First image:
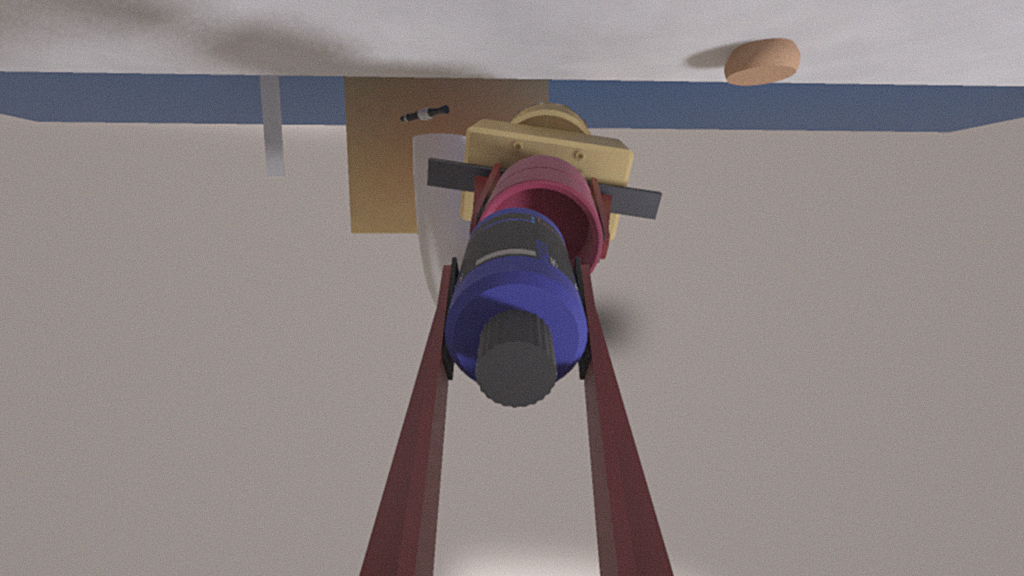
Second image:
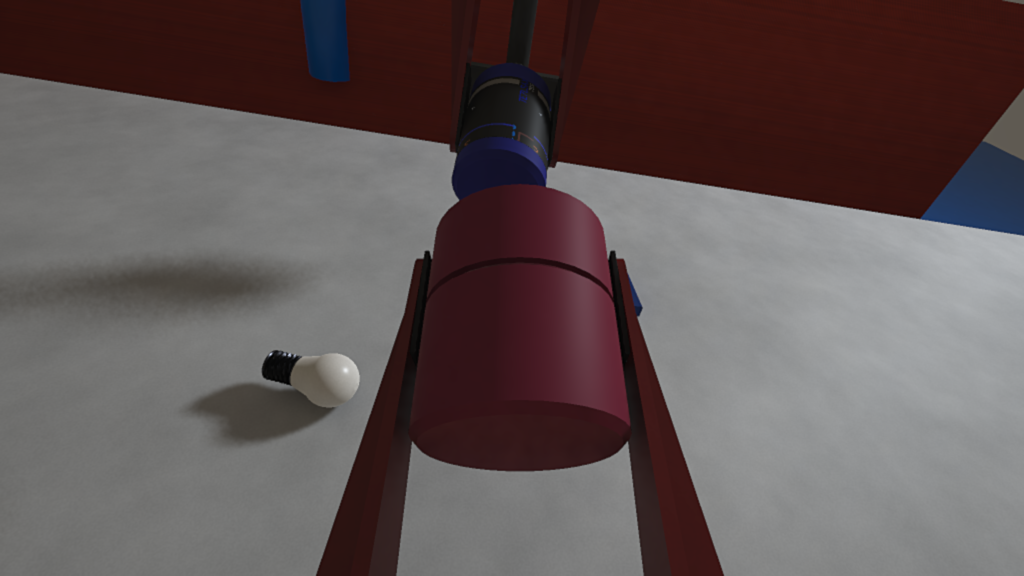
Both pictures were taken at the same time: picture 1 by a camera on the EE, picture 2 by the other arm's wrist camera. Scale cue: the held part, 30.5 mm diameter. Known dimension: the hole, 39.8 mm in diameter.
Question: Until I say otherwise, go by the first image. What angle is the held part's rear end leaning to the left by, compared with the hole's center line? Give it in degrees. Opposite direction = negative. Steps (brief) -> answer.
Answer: Leading end at (516, 253)
50 mm back along its center line: (516, 340)
If it were straight, that would be at (498, 338)
The difference has a component of 17.9 px to the right
At about 4.76 px/mm, that's 17.9 / 4.76 = 3.8 mm
Its rear end leans asin(3.8 / 50) = 4° that way, so its leading end points to the left
Answer: -4
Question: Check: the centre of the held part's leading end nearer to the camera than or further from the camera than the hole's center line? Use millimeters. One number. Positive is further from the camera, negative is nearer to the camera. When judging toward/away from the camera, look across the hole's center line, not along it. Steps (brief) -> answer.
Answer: The first image: leading end at (516, 253), hole at (538, 243)
The second image: leading end at (498, 191), hole at (520, 246)
Let g be the gap along the axis, d the offset away from the first image's camera, and s the offset to the right in the first image
s ≈ -7.0 mm
In the first image it looks 3.8 mm out along the axis: 0.33 g + 0.94 d + 0.06 s = 3.8
In the second image it looks 17.3 mm out along the axis: 0.77 g + 0.64 d = 17.3
Solving: g = 26.5 mm, d = -4.8 mm
Answer: -4.8
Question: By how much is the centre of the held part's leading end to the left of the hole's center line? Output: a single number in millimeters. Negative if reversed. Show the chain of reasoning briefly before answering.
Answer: Leading end at (516, 253), hole at (538, 243)
Gap along the axis ≈ 26.5 mm
Pushed straight in, it lands at (521, 227)
Its miss has a component of 19.2 px to the left
Scale that way ≈ 2.74 px/mm
Offset = 19.2 / 2.74 = 7.0 mm
Answer: 7.0
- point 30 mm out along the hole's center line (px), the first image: (535, 275)
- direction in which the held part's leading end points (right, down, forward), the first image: [-0.01, -0.43, 0.90]
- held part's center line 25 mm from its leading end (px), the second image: (505, 141)
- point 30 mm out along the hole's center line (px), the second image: (520, 172)
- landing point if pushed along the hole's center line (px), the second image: (495, 256)
